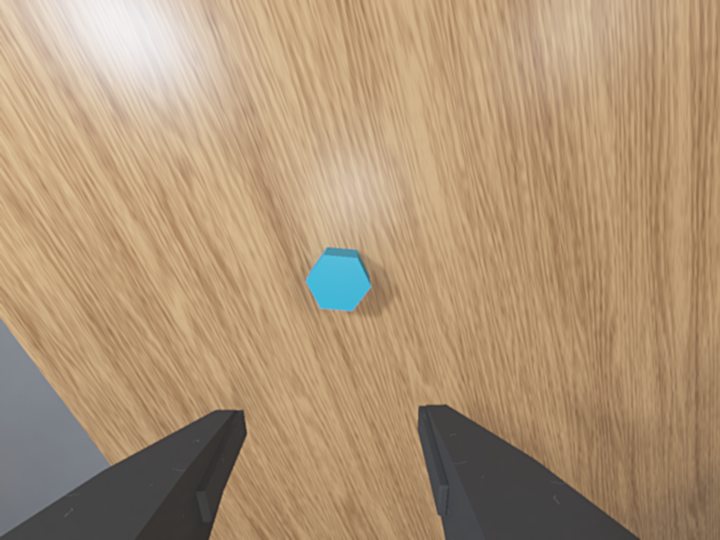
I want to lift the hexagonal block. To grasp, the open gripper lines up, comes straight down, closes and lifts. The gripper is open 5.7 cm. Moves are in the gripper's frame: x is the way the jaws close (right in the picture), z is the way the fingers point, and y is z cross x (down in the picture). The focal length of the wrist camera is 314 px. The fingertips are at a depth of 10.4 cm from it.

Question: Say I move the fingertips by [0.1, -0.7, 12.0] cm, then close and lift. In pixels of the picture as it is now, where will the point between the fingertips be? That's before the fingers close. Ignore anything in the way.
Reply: [345, 279]

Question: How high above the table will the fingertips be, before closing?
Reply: 0.7 cm

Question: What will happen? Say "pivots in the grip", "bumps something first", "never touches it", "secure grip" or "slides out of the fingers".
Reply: secure grip

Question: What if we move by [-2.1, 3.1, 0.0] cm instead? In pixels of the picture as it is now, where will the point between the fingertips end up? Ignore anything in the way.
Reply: [278, 489]

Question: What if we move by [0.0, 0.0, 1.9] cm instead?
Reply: [335, 381]
